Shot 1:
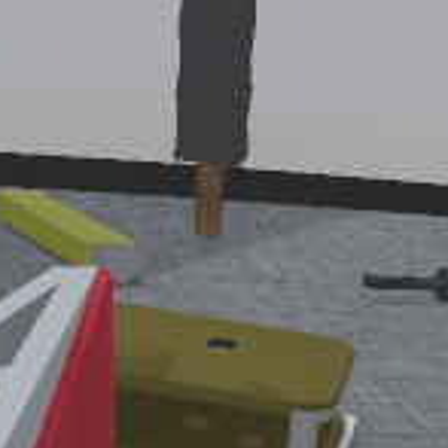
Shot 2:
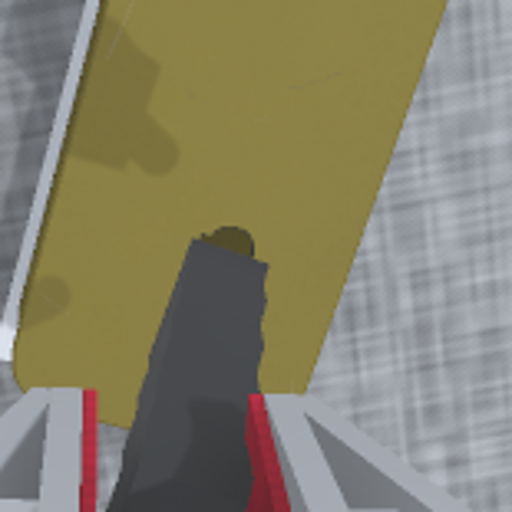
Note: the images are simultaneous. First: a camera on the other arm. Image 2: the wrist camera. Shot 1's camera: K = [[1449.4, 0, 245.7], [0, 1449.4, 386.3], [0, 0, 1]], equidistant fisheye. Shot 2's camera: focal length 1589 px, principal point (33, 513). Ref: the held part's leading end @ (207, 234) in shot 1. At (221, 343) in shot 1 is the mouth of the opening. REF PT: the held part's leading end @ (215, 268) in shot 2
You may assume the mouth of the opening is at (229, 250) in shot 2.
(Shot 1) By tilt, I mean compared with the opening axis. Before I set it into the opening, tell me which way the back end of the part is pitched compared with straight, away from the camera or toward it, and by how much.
Toward the camera by 6°

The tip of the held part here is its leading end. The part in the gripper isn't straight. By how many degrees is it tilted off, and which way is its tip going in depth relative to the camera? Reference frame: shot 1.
6°, tip away from the camera

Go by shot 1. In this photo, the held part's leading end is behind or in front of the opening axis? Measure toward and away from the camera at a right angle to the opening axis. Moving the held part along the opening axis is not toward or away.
In front

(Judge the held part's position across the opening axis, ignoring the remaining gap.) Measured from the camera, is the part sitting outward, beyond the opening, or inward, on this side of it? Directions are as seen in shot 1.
Inward

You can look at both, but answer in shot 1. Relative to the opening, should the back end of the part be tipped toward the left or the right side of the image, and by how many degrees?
Toward the right side, 3 degrees

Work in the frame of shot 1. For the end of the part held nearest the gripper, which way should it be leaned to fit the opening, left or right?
right

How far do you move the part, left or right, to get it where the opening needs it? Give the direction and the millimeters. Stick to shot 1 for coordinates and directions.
5 mm right

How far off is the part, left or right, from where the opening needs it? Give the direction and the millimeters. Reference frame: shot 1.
5 mm left
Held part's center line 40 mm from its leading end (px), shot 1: (217, 22)
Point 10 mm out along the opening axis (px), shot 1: (226, 294)
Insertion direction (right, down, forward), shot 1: [-0.10, 0.92, 0.38]
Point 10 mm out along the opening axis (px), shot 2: (235, 277)
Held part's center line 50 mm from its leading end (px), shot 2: (184, 444)
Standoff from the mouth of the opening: 22 mm
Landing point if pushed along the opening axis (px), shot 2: (204, 208)
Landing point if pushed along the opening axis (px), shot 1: (196, 348)

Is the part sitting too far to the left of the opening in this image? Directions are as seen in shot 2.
Yes

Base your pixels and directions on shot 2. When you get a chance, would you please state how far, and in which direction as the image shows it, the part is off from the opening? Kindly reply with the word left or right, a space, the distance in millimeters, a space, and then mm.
left 2 mm
